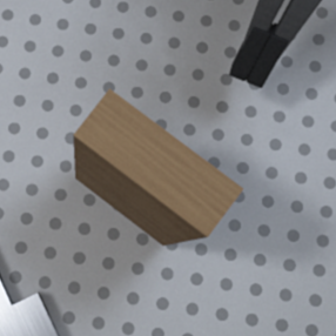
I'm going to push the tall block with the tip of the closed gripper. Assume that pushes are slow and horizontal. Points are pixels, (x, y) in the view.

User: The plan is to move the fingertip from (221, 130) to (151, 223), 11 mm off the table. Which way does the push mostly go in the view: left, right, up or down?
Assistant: down

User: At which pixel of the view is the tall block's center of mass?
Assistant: (141, 182)

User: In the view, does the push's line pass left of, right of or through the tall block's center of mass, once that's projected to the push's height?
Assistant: Right of it

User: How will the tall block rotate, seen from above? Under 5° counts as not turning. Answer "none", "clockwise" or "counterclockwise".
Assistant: clockwise
